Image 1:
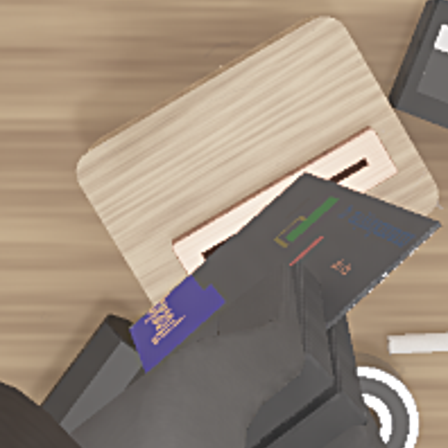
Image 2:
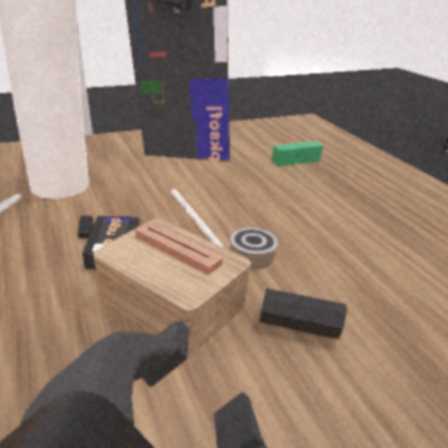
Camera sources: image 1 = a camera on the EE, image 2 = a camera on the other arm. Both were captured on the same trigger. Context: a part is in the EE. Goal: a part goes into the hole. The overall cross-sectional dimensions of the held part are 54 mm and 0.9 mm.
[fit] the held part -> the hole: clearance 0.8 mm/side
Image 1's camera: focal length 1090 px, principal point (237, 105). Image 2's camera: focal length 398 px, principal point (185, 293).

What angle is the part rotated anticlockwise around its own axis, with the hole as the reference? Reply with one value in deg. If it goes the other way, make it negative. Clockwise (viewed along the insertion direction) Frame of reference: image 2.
+10.0
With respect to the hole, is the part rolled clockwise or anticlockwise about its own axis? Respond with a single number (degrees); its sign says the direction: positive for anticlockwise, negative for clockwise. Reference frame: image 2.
+10.0
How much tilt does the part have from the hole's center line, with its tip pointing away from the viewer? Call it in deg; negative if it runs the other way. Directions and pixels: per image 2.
-7.4
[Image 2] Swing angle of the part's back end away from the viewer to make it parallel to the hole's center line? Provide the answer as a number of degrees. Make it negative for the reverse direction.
-7.4
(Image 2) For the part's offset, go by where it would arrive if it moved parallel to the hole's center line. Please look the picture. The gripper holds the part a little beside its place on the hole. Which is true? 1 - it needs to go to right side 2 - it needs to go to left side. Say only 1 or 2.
2
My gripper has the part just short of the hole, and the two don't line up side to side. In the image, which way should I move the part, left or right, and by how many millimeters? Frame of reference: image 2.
Left, 4.4 mm
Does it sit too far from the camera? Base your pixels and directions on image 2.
No.
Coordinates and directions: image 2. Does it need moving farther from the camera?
Yes.
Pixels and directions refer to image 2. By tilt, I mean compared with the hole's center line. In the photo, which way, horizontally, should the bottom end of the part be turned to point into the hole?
Left
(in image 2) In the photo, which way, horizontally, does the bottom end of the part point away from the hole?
Right
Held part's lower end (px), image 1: (219, 249)
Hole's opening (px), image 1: (284, 209)
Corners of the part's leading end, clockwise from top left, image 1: (133, 323), (300, 174), (302, 177), (136, 326)
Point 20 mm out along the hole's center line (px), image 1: (290, 221)
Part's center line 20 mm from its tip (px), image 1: (234, 265)
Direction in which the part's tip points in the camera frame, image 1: [-0.18, -0.03, 0.98]
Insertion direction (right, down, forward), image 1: [-0.03, -0.08, 1.00]
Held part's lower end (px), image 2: (184, 158)
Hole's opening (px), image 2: (177, 241)
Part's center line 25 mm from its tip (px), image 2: (181, 108)
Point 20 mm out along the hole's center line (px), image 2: (177, 216)
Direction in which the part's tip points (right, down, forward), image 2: [0.08, 0.84, 0.54]
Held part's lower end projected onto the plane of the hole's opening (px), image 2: (183, 258)
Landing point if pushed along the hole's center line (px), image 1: (215, 201)
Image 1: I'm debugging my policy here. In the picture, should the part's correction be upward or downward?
Downward
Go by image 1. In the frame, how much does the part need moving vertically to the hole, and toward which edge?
2.3 mm, toward the bottom edge
